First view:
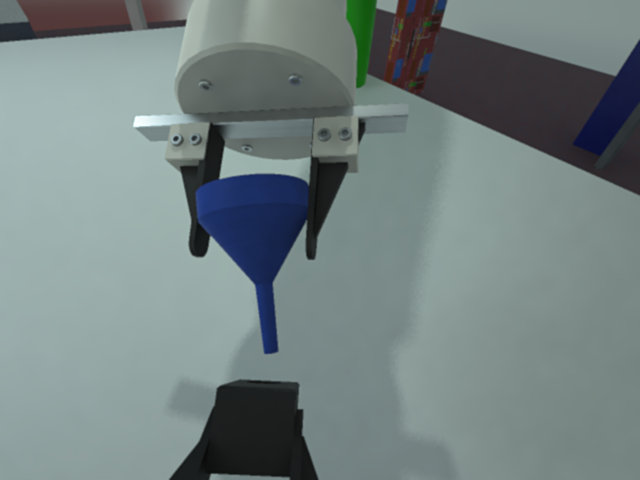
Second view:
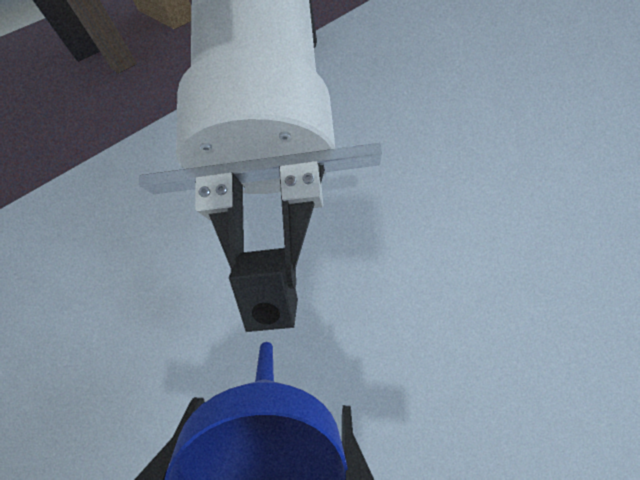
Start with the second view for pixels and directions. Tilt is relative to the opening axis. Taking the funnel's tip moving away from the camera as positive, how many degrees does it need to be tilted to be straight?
-15°

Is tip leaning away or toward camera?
away

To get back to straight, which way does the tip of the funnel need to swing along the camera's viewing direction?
Toward the camera

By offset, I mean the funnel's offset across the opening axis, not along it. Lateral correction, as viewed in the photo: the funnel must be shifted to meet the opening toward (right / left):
Left

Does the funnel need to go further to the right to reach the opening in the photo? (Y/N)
N

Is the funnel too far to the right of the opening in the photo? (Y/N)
Y

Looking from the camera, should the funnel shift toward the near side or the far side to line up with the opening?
Near side

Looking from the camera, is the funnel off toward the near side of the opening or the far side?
Far side

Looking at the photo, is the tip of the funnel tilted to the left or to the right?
To the left.
